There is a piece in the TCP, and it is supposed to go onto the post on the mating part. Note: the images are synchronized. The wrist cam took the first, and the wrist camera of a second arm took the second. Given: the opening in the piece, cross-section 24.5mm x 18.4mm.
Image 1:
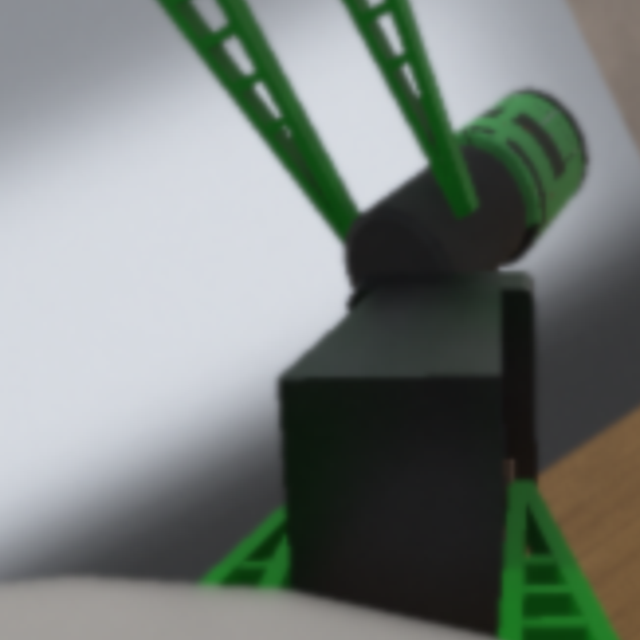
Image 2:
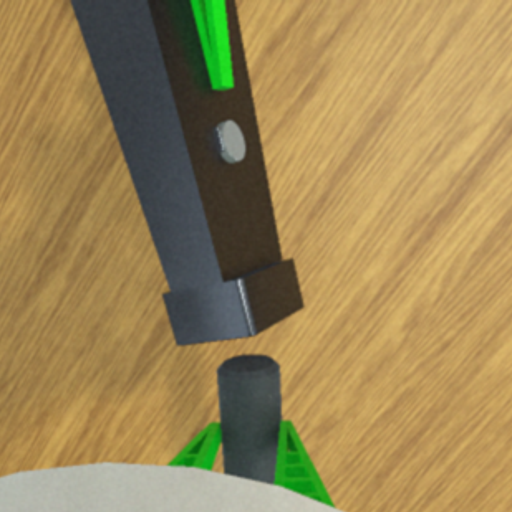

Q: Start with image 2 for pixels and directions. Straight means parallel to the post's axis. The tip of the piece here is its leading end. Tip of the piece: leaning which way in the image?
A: Right
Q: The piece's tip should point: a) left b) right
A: a
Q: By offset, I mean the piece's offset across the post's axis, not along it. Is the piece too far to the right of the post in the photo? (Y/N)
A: N
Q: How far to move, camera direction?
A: 17 mm toward the camera.
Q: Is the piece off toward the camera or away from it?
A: away
